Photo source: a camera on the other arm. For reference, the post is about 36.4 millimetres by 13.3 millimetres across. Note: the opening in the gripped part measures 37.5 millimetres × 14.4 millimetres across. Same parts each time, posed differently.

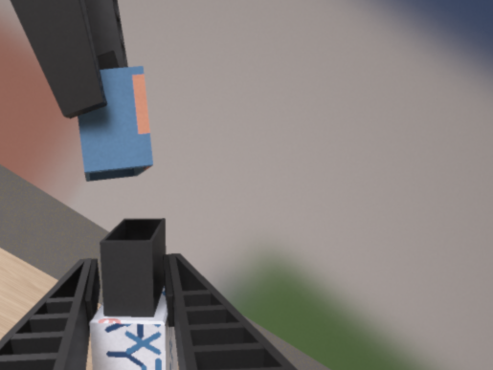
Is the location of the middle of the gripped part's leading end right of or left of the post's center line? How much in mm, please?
Left, 5.3 mm
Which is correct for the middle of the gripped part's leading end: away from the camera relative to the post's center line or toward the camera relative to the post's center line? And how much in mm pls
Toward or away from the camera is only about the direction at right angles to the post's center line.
Away, 2.7 mm
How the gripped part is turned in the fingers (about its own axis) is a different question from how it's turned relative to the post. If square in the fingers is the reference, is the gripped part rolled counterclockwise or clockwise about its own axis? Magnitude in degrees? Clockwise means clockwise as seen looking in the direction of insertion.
Counterclockwise, 14°
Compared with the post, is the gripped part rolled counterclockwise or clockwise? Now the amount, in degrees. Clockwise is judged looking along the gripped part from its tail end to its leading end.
Counterclockwise, 14°
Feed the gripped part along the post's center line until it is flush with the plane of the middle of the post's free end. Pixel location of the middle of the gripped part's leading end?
(117, 227)

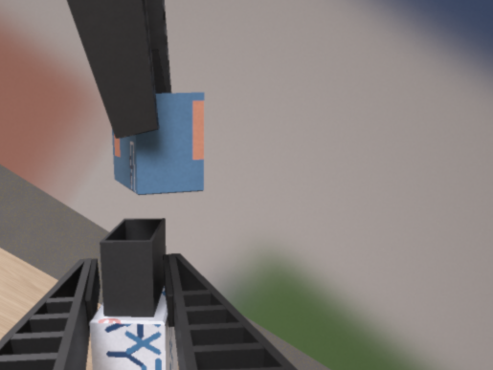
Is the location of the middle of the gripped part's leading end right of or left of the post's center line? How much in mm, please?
Right, 5.3 mm
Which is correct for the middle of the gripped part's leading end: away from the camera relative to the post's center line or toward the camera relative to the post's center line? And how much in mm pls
Away, 3.6 mm
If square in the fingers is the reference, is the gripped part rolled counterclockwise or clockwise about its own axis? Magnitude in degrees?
Counterclockwise, 19°
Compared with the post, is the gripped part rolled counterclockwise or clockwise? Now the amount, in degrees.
Counterclockwise, 19°
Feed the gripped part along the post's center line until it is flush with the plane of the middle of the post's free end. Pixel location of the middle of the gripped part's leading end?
(154, 226)

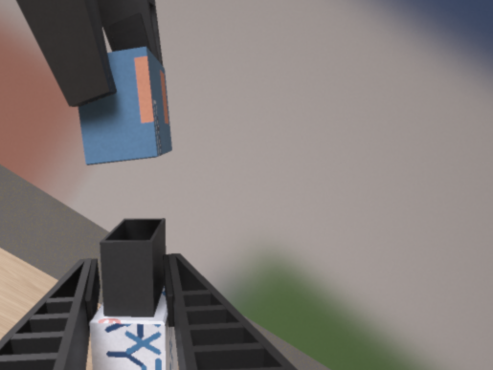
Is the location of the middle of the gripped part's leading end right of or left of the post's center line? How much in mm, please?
Right, 0.3 mm
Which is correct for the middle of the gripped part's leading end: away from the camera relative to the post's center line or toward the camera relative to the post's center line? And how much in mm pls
Toward, 3.3 mm
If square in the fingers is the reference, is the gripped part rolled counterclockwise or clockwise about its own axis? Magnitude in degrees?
Counterclockwise, 8°
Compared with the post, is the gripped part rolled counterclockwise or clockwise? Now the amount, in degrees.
0°
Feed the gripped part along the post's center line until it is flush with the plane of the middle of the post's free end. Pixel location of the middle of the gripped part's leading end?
(137, 230)

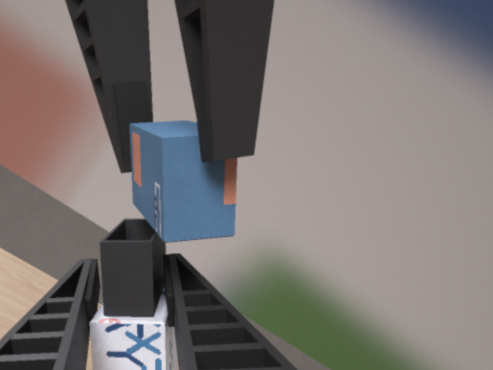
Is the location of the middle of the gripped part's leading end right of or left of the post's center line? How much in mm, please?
Right, 11.3 mm
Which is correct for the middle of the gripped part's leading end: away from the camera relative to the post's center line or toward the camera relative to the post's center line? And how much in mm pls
Toward, 7.7 mm
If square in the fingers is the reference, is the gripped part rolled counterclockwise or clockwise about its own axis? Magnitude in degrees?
Clockwise, 13°
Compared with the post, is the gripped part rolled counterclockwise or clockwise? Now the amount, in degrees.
Counterclockwise, 19°
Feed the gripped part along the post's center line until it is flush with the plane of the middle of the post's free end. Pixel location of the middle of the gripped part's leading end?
(177, 232)
